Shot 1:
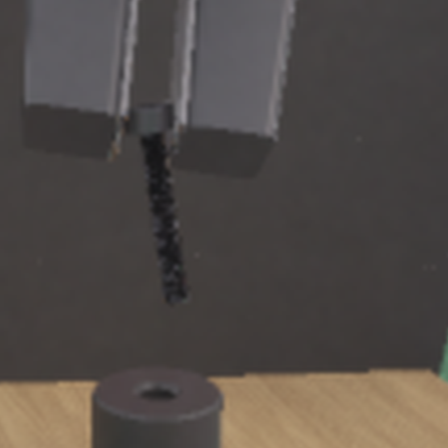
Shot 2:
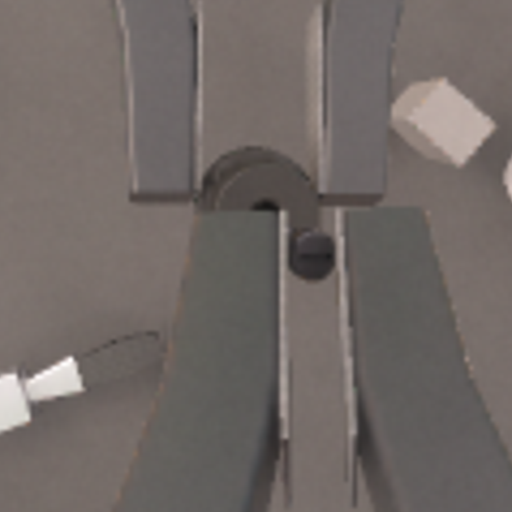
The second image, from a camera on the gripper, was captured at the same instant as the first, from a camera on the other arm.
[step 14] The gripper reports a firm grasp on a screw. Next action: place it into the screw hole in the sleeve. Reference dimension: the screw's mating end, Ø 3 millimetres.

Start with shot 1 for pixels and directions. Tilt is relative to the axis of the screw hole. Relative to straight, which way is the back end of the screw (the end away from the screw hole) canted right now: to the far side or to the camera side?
Far side
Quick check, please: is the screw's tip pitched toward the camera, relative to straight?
Yes
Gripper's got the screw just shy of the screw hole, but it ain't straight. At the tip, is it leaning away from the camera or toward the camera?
Toward
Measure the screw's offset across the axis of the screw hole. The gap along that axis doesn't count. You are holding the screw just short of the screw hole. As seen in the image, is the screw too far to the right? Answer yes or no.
Yes
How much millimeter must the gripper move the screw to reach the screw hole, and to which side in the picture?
1.8 mm to the left
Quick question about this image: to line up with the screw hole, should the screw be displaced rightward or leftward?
It should be displaced leftward.
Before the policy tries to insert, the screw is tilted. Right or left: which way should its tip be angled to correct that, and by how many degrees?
Left, 10 degrees
